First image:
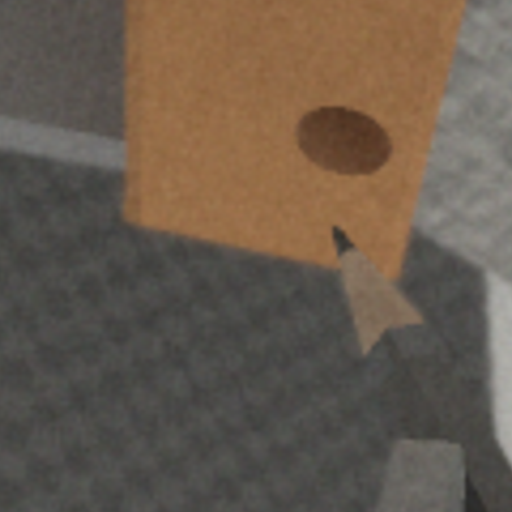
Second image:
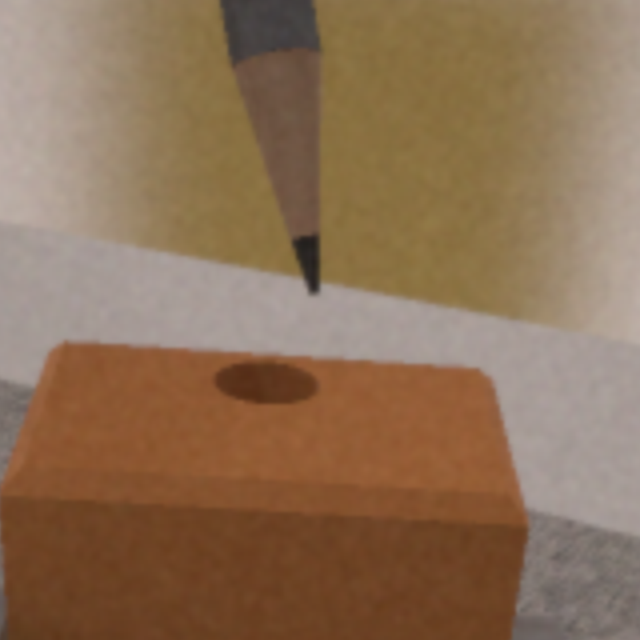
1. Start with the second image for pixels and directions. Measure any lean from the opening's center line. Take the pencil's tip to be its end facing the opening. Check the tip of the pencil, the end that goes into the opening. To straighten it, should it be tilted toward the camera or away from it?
Away from it
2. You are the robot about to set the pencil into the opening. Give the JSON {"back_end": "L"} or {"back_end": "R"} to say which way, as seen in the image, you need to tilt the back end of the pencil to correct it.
{"back_end": "R"}
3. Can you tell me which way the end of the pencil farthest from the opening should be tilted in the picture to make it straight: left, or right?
Right
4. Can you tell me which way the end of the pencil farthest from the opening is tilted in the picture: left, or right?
Left
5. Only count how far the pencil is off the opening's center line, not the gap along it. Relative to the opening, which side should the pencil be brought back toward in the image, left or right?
Left
